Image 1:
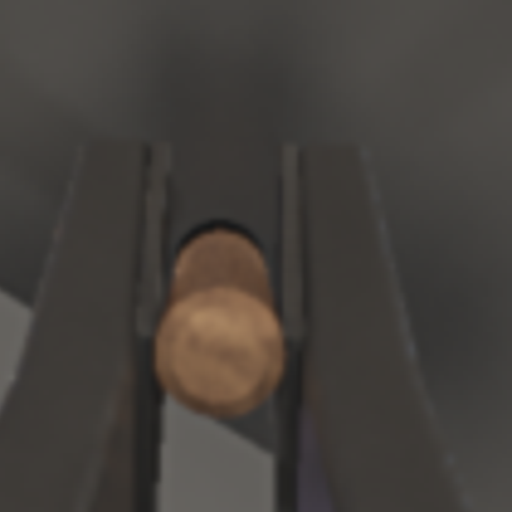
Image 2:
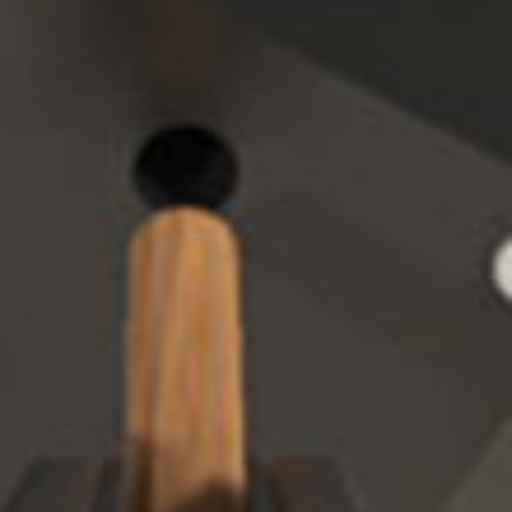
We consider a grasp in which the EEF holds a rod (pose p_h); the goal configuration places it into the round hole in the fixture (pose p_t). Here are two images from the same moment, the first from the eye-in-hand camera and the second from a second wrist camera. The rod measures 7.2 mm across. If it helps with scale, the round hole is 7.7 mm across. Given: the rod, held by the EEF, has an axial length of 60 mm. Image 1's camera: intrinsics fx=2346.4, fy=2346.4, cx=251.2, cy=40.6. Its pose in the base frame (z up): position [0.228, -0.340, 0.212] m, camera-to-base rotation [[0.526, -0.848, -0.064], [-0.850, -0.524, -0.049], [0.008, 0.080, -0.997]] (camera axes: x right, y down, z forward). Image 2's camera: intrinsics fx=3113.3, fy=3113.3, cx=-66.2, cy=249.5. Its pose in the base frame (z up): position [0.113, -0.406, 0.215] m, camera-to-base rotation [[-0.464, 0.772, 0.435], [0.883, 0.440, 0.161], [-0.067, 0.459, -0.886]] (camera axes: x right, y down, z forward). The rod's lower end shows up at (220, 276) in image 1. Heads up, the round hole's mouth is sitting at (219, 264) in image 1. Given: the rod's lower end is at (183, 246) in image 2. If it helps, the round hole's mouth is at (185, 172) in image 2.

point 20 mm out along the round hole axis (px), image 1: (217, 309)
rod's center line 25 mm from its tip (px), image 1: (220, 301)
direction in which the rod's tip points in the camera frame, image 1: [-0.01, 0.03, 1.00]
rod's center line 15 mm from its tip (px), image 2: (184, 374)
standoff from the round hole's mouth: 10.0 mm
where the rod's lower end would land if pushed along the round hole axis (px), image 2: (182, 182)
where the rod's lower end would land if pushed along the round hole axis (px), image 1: (221, 255)
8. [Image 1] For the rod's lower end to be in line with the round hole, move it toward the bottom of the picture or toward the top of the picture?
down
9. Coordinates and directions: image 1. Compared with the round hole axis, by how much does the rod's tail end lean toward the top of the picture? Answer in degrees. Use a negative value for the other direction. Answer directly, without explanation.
+6
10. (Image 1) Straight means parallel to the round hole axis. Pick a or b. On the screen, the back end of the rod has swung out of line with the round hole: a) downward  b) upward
b
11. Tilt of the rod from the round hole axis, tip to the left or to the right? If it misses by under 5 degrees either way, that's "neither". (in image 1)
neither
